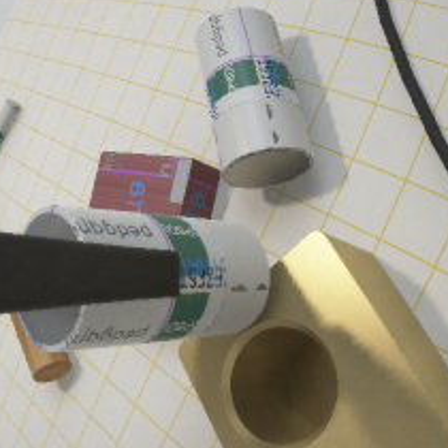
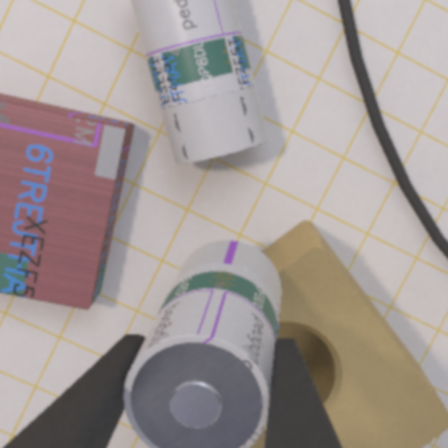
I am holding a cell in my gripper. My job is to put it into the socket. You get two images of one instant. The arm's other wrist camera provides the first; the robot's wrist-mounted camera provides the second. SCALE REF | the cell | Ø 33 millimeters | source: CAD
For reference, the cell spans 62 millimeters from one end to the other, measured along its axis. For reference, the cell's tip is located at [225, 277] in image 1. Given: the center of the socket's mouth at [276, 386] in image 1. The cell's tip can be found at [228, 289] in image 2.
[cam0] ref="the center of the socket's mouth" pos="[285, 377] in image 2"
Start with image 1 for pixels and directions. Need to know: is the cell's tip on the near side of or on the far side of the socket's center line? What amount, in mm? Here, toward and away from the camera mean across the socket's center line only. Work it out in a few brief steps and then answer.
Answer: Image 1: tip at [225, 277], socket at [276, 386]
Image 2: tip at [228, 289], socket at [285, 377]
Let g be the gap along the axis, d the offset away from image 1's camera, and s the offset downward in image 1
s ≈ -30.2 mm
In image 1 it looks 11.5 mm out along the axis: 0.5 g + 0.85 d + 0.17 s = 11.5
In image 2 it looks -13.8 mm across the axis (right is positive): -0.99 d - 0.14 s = -13.8
Solving: g = 2.3 mm, d = 18.2 mm
Answer: Far side, 18.2 mm

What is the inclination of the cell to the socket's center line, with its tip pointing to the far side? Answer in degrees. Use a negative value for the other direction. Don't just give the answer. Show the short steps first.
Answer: Tip at [225, 277]
10 mm back along its center line: [202, 277]
If it were straight, that would be at [205, 273]
The difference has a component of 2.6 px to the far side
At about 2.83 px/mm, that's 2.6 / 2.83 = 0.9 mm
Its rear end leans asin(0.9 / 10) = 5° that way, so its tip points to the near side
Answer: -5

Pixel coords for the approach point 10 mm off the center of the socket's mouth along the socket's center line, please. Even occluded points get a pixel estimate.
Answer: [257, 388]

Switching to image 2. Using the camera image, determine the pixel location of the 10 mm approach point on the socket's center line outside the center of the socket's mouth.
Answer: [286, 391]

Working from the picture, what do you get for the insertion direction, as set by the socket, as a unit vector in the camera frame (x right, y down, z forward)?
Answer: [-0.07, -0.14, 0.99]

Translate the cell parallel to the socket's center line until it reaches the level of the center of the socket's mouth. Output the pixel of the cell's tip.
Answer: [229, 287]

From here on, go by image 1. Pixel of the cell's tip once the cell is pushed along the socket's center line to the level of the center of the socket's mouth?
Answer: [229, 278]

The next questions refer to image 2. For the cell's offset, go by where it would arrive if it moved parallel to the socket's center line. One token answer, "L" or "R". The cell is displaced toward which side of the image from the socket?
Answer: L
